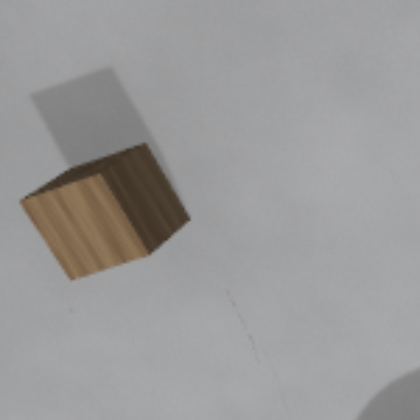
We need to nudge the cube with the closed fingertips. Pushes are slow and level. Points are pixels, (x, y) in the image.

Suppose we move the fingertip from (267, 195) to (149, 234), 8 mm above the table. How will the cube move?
It slides, and turns clockwise by about 30° (seen from above).
